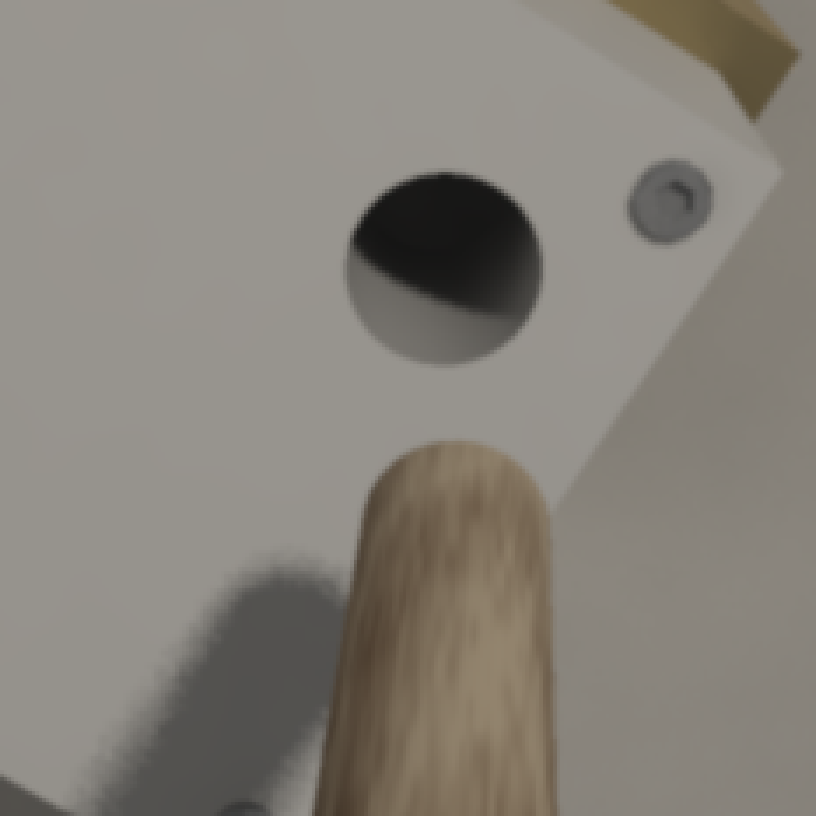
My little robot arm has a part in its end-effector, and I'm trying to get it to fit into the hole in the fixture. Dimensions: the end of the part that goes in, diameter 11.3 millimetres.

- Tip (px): (455, 530)
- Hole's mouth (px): (444, 270)
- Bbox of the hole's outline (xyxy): [345, 172, 542, 365]
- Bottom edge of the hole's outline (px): (443, 365)
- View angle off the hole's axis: 13.4 degrees
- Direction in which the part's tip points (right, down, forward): [0.05, -0.34, 0.94]
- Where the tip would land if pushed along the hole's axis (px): (445, 382)
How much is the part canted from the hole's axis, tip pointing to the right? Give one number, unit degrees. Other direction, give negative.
+2.6
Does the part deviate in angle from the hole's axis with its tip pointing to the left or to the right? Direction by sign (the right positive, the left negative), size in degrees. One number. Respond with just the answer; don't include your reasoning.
+2.6
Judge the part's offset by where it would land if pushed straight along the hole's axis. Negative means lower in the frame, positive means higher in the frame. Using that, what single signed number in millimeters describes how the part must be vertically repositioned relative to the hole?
+8.1 mm
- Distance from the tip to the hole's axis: 8.1 mm
